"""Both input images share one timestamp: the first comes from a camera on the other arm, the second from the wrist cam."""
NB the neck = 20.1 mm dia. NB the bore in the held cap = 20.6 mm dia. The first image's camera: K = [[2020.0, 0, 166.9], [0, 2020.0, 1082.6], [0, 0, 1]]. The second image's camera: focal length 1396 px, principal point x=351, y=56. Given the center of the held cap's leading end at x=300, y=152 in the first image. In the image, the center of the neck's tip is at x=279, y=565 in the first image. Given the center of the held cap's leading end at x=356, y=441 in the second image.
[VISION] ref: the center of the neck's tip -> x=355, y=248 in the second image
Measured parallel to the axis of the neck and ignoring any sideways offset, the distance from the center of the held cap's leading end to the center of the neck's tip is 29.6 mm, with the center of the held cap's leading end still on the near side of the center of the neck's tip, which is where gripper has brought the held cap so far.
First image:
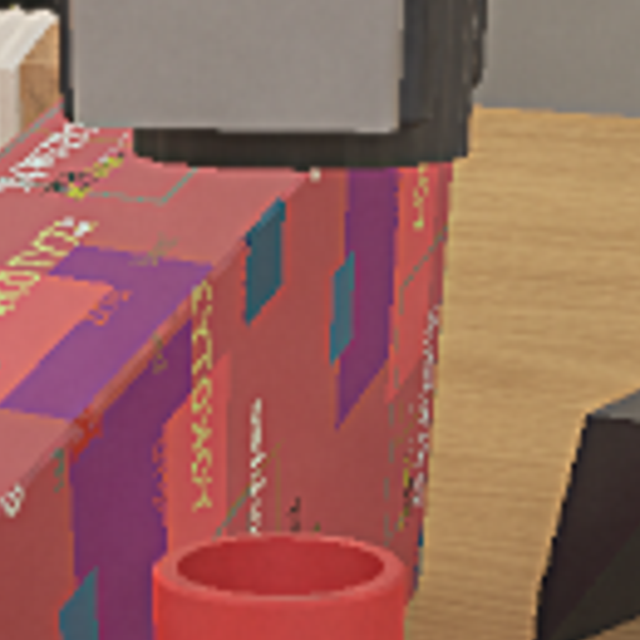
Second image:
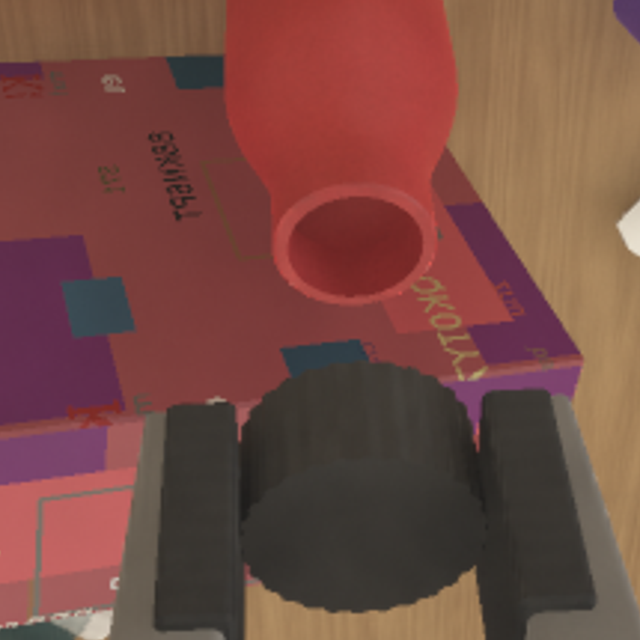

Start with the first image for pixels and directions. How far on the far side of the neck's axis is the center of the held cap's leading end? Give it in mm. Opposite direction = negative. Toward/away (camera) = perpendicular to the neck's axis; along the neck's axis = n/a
1.6
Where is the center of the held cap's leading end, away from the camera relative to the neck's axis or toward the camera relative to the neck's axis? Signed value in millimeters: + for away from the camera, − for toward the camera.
1.6
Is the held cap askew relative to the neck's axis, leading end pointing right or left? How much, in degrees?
0 deg
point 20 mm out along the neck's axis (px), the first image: x=284, y=296
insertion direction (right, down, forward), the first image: [0.01, 0.87, 0.50]
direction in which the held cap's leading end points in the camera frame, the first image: [0.00, 0.86, 0.50]
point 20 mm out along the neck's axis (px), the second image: x=366, y=374
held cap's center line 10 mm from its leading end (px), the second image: x=362, y=524
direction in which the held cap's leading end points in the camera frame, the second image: [-0.06, -0.57, 0.82]
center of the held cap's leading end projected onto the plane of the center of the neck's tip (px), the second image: x=341, y=244
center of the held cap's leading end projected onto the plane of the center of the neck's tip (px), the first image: x=292, y=559
